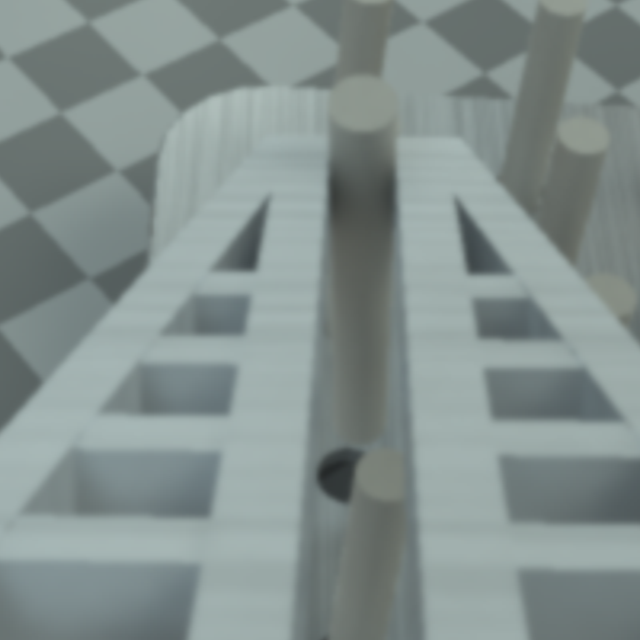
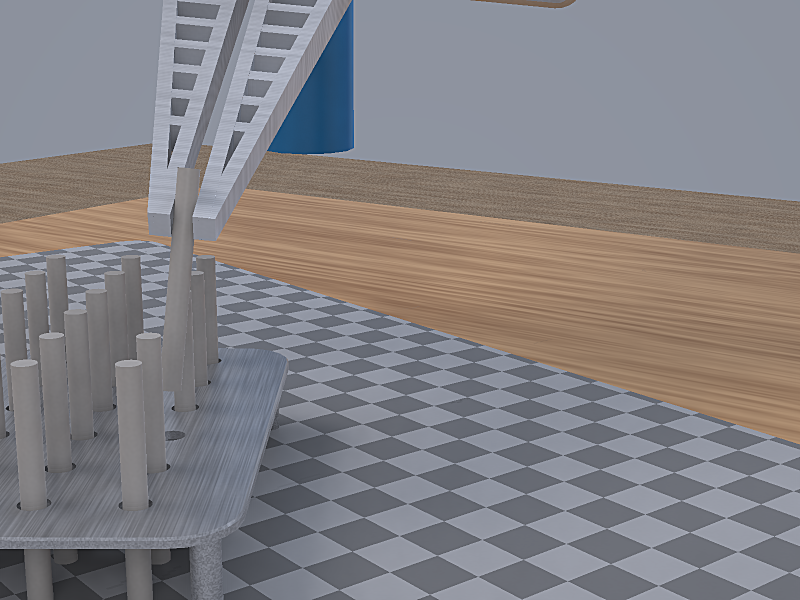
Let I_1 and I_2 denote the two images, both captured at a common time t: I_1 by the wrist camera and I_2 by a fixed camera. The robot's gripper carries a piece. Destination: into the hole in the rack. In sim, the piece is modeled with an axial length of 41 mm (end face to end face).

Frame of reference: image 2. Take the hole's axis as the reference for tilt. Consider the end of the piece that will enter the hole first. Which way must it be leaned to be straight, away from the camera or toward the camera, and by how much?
Away from the camera, 9.0°
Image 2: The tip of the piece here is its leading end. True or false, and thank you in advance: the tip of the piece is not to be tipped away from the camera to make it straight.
False
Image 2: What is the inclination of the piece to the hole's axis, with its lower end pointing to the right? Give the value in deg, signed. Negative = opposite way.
-7.2
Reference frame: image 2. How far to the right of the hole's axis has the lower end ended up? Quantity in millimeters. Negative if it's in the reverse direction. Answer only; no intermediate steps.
0.2
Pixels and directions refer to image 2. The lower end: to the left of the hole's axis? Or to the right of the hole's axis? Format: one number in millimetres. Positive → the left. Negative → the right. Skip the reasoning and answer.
-0.2
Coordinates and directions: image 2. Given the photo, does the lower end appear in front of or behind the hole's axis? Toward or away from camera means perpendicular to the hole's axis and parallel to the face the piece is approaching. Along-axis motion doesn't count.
behind
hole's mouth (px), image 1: [349, 475]
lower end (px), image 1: [360, 420]
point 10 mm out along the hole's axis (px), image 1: [361, 400]
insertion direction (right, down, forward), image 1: [-0.07, 0.70, 0.71]
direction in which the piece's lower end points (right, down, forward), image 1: [0.03, 0.56, 0.83]
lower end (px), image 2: [169, 389]
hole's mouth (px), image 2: [170, 435]
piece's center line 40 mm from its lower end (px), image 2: [188, 173]
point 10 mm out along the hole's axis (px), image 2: [168, 384]
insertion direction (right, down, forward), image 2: [0.00, 0.97, 0.24]
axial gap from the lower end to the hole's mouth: 8.6 mm
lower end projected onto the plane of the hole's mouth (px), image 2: [171, 433]
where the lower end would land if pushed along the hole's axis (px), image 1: [349, 485]
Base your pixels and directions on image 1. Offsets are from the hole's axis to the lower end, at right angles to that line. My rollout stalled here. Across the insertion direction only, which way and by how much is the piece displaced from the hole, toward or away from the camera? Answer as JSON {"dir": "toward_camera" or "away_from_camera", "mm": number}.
{"dir": "toward_camera", "mm": 0.9}
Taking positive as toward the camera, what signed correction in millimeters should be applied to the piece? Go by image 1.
-0.9 mm
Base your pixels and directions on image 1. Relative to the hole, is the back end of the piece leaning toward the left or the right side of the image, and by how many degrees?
Toward the left side, 3.9 degrees
